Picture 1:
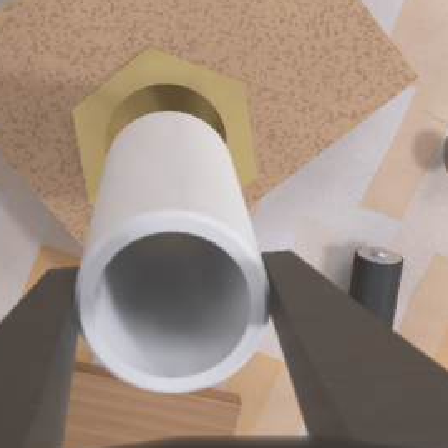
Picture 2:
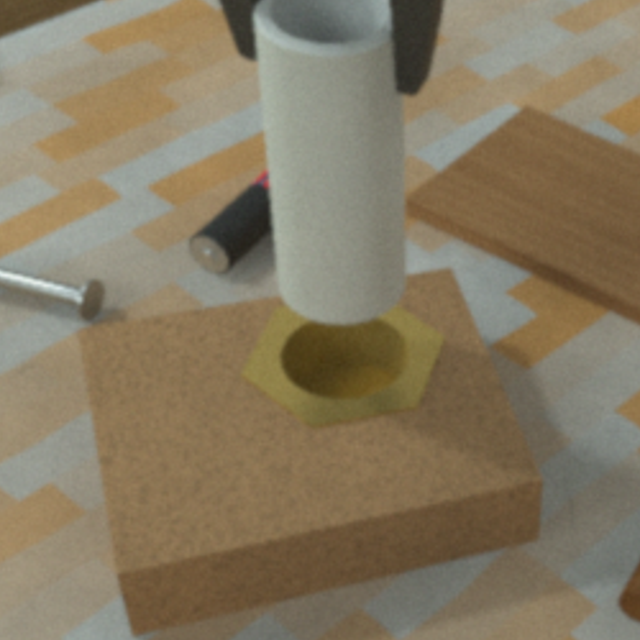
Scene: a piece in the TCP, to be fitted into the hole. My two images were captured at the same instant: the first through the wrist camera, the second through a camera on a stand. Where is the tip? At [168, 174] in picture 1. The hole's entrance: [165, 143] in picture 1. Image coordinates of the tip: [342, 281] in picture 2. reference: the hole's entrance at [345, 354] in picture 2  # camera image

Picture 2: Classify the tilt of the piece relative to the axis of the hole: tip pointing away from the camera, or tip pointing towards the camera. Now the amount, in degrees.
Away, 1°
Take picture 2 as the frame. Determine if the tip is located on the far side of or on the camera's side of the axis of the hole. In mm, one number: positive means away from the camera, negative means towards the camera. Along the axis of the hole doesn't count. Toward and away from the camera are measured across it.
1.3
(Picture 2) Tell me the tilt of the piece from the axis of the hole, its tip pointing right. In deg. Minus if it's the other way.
-1
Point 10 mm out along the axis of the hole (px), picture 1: [166, 153]
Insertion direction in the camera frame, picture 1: [0.00, -0.24, 0.97]
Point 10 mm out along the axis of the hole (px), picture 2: [343, 326]
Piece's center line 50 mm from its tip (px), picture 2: [334, 118]
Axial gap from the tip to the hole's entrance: 24.1 mm
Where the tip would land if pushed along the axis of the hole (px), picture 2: [347, 351]
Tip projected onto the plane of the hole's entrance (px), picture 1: [165, 148]
